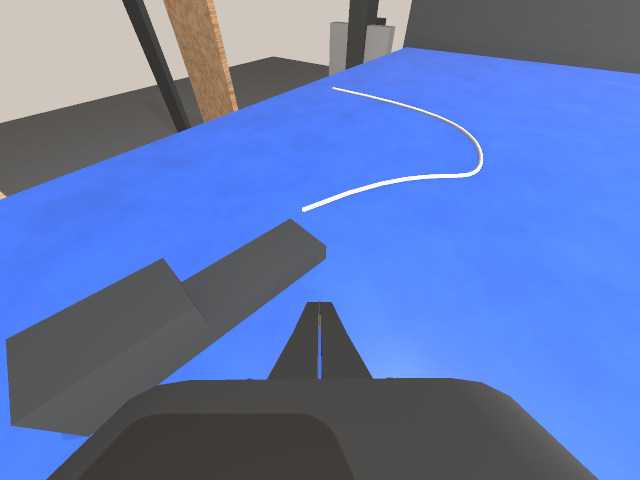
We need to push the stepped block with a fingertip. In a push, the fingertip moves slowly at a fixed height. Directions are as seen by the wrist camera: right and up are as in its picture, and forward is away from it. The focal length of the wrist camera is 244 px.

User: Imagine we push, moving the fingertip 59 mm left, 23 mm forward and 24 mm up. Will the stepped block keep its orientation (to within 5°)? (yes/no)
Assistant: no

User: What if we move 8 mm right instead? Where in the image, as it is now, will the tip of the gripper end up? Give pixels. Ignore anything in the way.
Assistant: (332, 307)

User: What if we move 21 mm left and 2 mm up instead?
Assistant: (287, 304)

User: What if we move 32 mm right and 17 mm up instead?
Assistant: (368, 281)
